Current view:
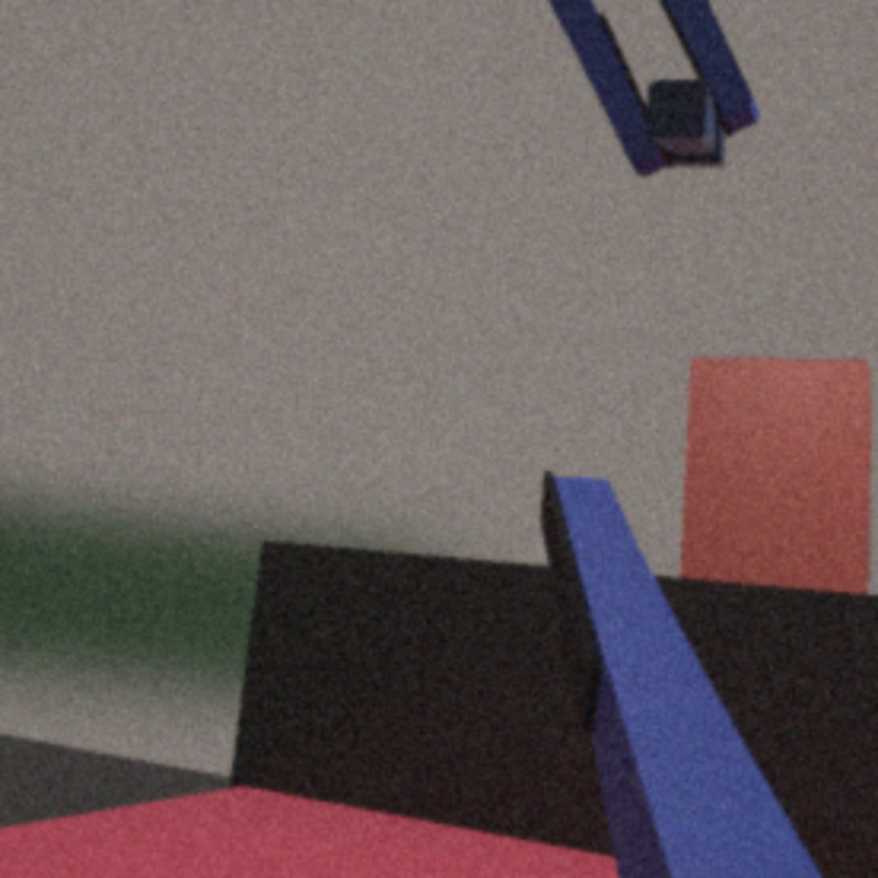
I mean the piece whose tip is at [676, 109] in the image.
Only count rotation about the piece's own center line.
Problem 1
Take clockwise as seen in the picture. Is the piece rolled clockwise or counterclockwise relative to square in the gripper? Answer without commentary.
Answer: Clockwise
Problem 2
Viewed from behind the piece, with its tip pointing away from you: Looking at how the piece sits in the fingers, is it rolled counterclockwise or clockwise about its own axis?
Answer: Counterclockwise
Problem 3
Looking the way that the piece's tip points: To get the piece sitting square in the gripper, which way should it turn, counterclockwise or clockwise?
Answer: Clockwise
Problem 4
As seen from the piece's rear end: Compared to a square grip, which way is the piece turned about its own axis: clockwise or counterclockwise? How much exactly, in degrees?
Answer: Counterclockwise, 26.7 degrees
